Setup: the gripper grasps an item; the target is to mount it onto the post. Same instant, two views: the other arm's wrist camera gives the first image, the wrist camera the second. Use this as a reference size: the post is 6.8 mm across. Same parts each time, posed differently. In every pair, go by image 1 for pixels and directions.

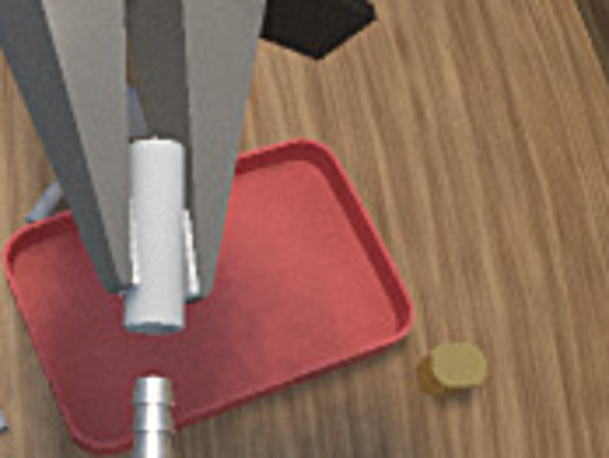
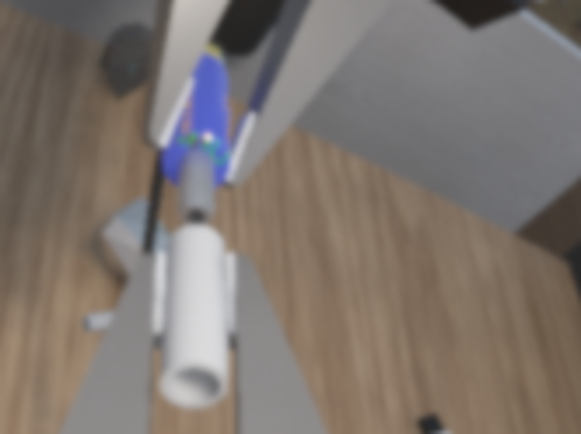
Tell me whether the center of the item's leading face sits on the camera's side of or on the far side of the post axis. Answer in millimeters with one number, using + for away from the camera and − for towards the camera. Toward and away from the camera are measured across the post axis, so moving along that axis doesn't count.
0
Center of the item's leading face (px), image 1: (153, 329)

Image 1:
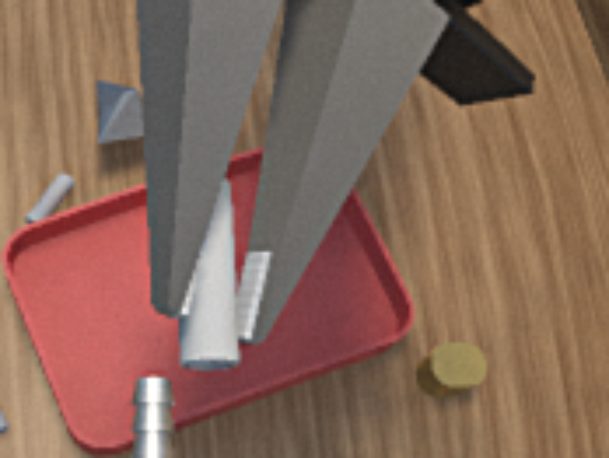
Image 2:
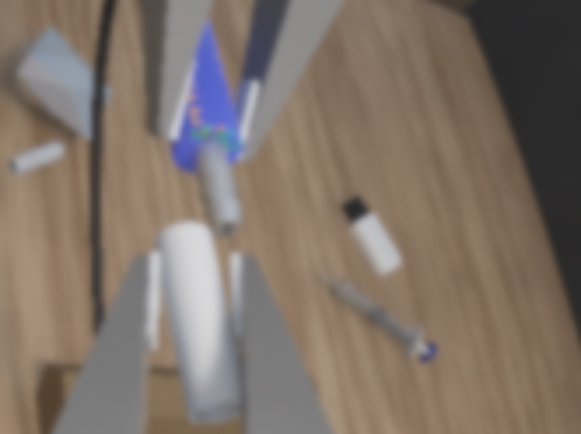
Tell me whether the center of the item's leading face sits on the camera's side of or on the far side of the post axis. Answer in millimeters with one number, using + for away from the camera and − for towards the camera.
+2
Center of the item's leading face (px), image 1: (209, 365)

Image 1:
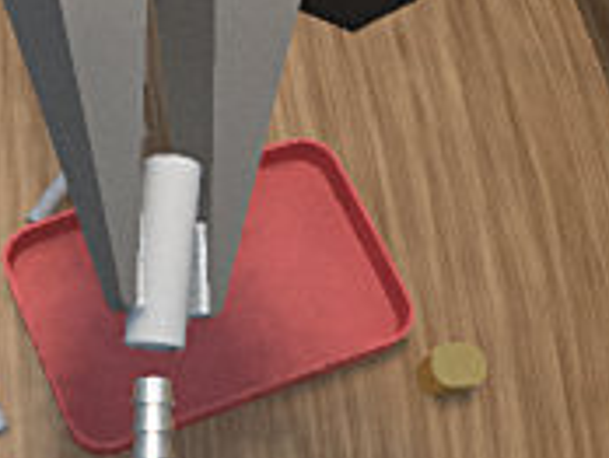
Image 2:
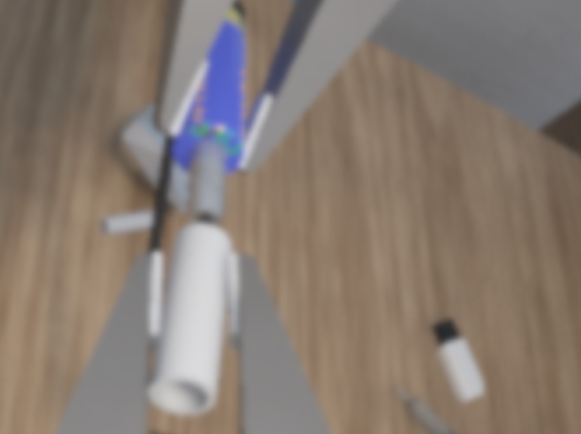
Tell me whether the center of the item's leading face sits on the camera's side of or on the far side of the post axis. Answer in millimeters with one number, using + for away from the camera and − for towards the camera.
0
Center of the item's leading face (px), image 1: (154, 347)

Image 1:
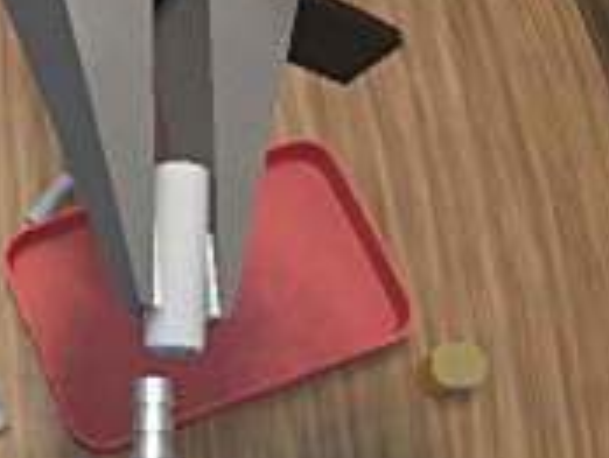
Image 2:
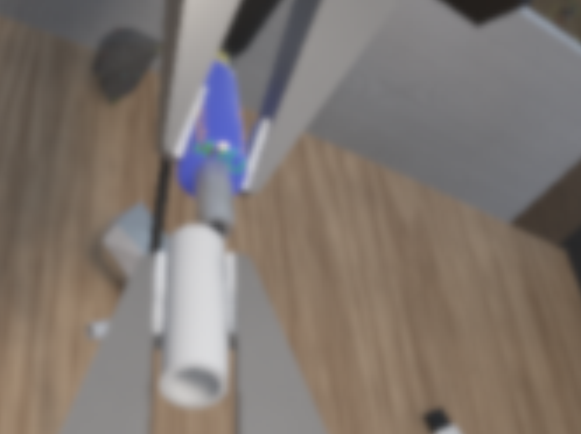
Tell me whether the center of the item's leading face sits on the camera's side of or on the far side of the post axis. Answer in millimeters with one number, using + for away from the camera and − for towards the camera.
+2
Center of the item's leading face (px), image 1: (173, 351)
